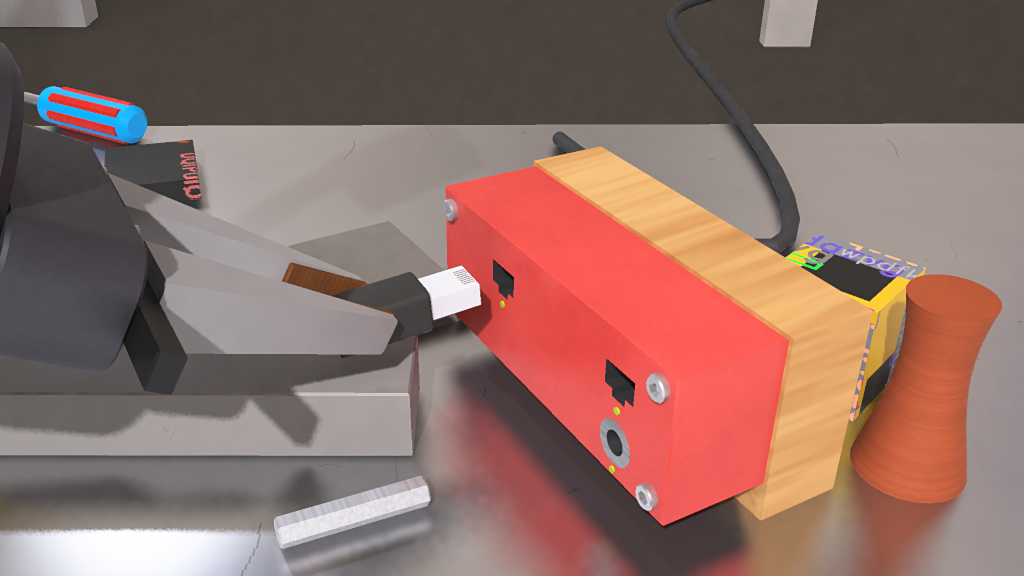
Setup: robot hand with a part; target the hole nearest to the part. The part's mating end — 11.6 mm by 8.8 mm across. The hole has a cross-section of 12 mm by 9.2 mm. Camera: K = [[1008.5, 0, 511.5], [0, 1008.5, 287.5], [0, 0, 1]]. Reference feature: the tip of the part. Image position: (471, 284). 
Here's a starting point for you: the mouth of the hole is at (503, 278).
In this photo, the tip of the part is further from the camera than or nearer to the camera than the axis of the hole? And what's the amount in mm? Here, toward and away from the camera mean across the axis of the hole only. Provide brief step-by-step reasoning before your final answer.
Tip at (471, 284), hole at (503, 278)
Gap along the axis ≈ 9.5 mm
Pushed straight in, it lands at (501, 276)
Its miss has a component of 0.9 px further from the camera
Scale that way ≈ 1.52 px/mm
Offset = 0.9 / 1.52 = 0.6 mm
So: further, 0.6 mm
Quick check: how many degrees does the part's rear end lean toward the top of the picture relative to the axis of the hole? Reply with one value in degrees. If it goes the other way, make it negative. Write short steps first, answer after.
Tip at (471, 284)
20 mm back along its center line: (405, 305)
If it were straight, that would be at (406, 302)
The difference has a component of 3.0 px toward the bottom of the picture
At about 3.7 px/mm, that's 3.0 / 3.7 = 0.8 mm
Its rear end leans asin(0.8 / 20) = 2° that way, so its tip points toward the top of the picture
So: -2
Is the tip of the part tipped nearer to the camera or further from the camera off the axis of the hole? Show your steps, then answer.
If it were straight, the part would be seen about 66° from end-on
It's seen about 71° from end-on
Its rear end leans 71 - 66 = 5° further from the camera, so its tip points nearer to the camera
So: nearer
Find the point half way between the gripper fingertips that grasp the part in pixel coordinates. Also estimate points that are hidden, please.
(372, 314)
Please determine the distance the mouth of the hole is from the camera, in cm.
28.4 cm
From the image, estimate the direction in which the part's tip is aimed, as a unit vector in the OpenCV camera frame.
[0.89, -0.29, 0.36]
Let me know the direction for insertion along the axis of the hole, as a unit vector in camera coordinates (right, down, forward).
[0.87, -0.24, 0.43]
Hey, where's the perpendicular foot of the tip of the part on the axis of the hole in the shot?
(473, 286)
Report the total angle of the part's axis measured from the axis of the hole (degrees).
5 deg
